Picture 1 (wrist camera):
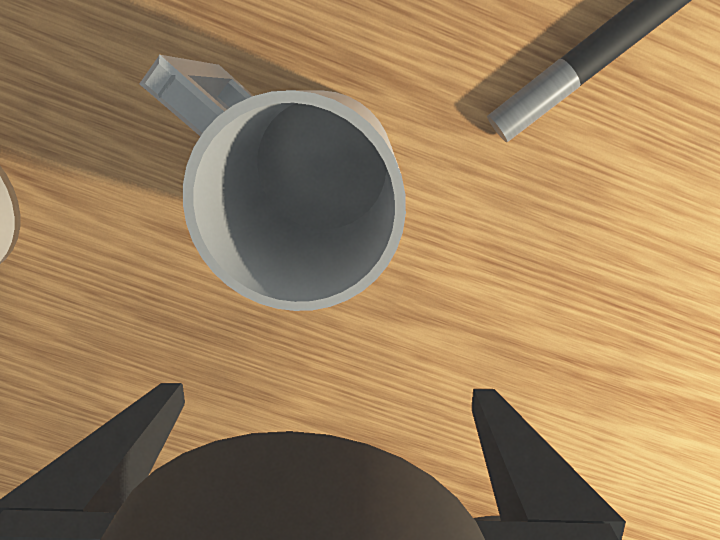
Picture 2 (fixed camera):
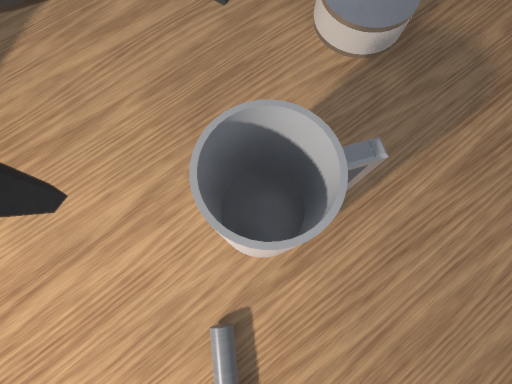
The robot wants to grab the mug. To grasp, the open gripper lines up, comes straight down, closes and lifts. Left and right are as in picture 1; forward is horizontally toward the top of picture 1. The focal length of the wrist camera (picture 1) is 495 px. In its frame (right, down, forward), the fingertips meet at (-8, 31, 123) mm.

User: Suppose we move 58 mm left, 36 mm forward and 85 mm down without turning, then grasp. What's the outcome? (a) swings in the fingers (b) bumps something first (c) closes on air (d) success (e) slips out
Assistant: d
